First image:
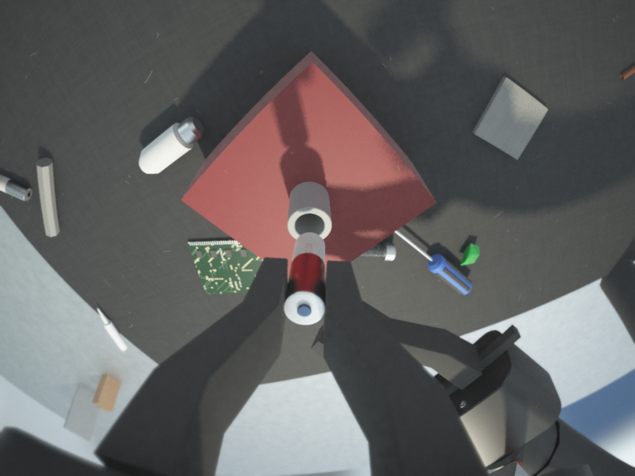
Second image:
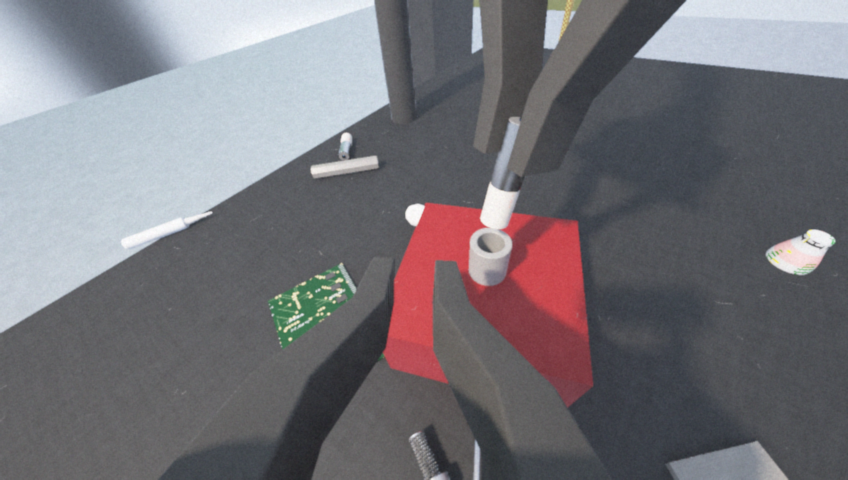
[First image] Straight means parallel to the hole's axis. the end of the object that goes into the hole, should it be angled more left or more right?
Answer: left
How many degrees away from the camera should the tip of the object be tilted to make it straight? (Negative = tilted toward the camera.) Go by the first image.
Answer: -14°
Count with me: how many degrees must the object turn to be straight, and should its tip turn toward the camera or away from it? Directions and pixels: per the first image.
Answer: 14 degrees, toward the camera.
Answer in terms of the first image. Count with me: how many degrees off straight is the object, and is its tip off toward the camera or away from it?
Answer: 14 degrees, away from the camera.
